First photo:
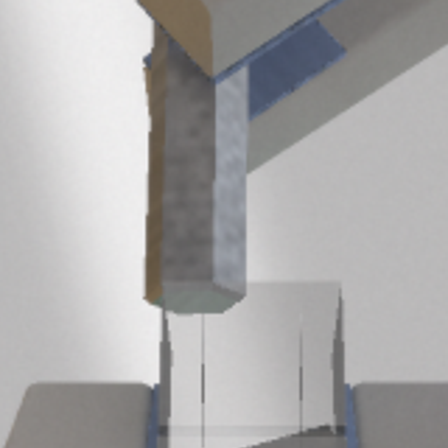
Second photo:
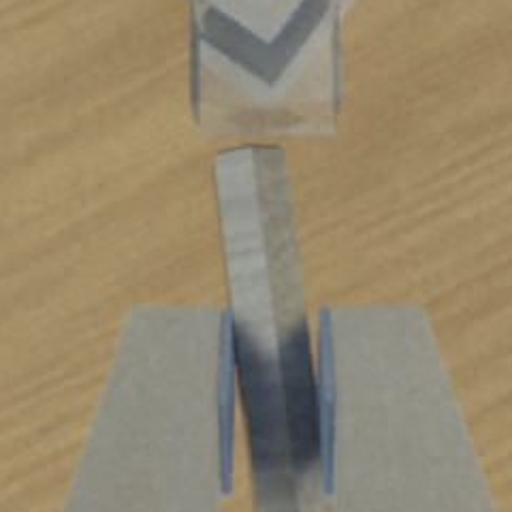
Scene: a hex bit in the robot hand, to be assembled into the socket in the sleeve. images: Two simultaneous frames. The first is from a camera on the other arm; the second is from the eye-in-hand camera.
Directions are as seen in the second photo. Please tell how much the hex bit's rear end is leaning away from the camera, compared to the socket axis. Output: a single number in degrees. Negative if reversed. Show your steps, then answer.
If it were straight, the hex bit would be seen about 77° from end-on
It's seen about 77° from end-on
Its rear end leans 77 - 77 = 0°
Answer: 0
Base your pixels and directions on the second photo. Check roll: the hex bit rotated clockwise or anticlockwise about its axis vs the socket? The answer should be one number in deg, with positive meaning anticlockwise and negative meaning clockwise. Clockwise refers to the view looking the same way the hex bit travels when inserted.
23
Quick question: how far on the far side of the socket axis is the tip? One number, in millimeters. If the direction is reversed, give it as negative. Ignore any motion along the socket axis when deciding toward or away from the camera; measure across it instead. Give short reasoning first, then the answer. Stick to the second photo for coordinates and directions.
The second photo: tip at [246, 152], socket at [265, 119]
The first photo: tip at [194, 303], socket at [252, 319]
Let g be the gap along the axis, d the offset away from the second photo's camera, and s the offset to the right in the second photo
s ≈ -2.0 mm
In the second photo it looks 3.4 mm out along the axis: 0.97 g + 0.26 d = 3.4
In the first photo it looks -4.5 mm across the axis (right is positive): -1.0 d - 0.02 s = -4.5
Solving: g = 2.3 mm, d = 4.5 mm
Answer: 4.5
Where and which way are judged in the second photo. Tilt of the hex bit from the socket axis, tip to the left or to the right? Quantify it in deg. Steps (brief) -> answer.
Tip at [246, 152]
30 mm back along its center line: [285, 456]
If it were straight, that would be at [247, 458]
The difference has a component of 38.6 px to the right
At about 10.48 px/mm, that's 38.6 / 10.48 = 3.7 mm
Its rear end leans asin(3.7 / 30) = 7° that way, so its tip points to the left
Answer: left, 7°
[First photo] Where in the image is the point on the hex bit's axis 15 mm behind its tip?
[197, 127]
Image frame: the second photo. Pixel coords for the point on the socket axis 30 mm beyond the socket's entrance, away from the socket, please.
[267, 434]
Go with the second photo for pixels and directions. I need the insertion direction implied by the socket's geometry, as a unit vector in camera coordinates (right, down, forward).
[0.00, -0.97, 0.23]
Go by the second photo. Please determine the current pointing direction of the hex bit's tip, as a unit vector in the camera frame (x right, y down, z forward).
[-0.12, -0.96, 0.24]
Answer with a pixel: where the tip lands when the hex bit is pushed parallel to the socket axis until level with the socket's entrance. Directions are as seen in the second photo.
[246, 130]
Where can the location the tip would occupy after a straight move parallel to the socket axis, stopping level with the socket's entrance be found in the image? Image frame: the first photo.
[193, 330]
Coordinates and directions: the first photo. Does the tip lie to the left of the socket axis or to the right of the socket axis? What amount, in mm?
left, 4.4 mm
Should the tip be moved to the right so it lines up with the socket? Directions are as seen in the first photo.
yes
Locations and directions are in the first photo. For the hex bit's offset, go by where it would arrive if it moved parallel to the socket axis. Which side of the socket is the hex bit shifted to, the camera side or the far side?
The far side, 2.1 mm.
